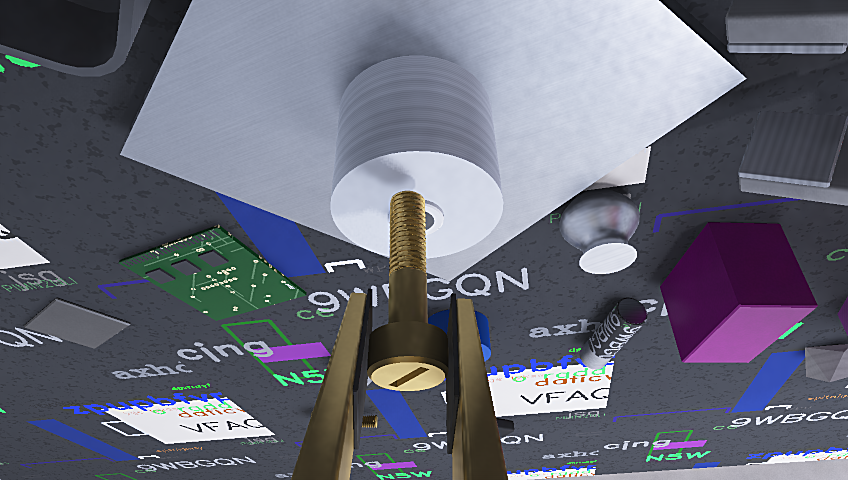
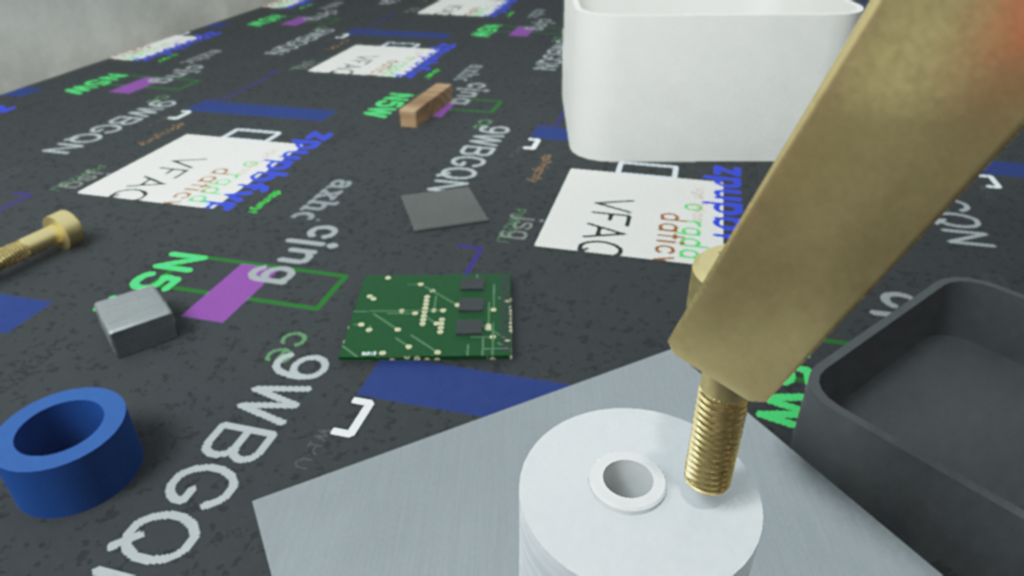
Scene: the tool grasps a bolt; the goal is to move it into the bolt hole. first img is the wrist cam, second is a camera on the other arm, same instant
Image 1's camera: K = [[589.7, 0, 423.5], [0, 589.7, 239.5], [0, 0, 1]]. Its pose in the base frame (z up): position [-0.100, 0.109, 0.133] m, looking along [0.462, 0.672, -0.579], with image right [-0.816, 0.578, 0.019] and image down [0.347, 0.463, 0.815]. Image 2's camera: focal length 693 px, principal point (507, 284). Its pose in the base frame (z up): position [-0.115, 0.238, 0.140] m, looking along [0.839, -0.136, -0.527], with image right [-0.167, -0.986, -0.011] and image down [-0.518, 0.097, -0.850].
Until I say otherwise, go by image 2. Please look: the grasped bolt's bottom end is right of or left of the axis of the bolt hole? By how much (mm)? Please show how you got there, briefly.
Leading end at (706, 479), bolt hole at (628, 478)
Gap along the axis ≈ 4.0 mm
Pushed straight in, it lands at (703, 495)
Its miss has a component of 77.5 px right
Scale that way ≈ 5.91 px/mm
Offset = 77.5 / 5.91 = 13.1 mm
=> Right, 13.1 mm
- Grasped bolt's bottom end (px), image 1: (407, 200)
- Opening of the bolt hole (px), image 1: (416, 221)
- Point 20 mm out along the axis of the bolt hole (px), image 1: (417, 291)
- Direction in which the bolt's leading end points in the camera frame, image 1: [-0.02, -0.82, 0.58]
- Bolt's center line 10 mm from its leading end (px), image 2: (715, 435)
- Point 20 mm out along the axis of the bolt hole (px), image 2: (637, 392)
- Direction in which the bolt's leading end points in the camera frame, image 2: [0.01, 0.85, 0.53]
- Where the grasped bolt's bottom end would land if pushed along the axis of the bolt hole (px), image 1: (407, 187)
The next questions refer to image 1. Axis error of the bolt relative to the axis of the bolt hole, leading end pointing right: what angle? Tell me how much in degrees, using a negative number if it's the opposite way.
0
